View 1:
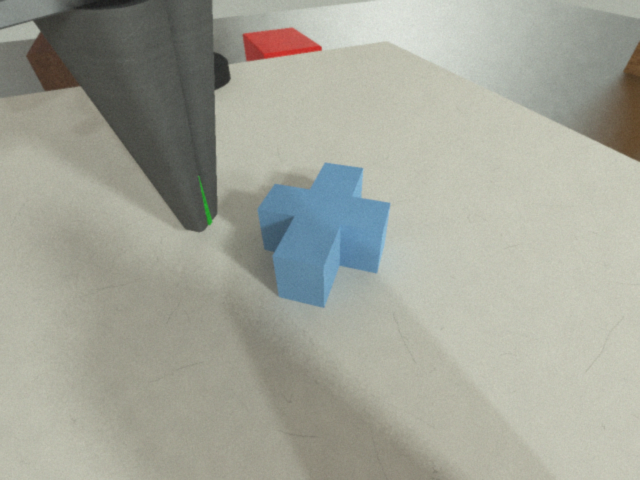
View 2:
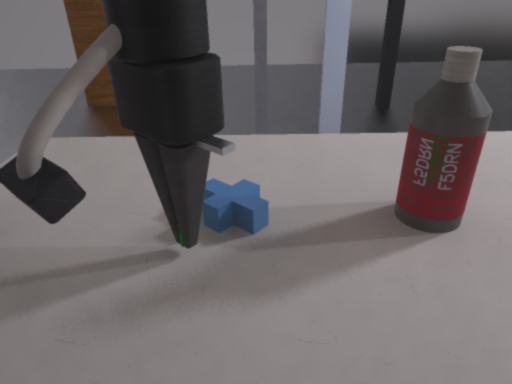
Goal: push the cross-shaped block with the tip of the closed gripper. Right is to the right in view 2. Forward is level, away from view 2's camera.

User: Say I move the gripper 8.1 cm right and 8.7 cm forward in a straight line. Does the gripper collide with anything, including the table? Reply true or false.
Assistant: true
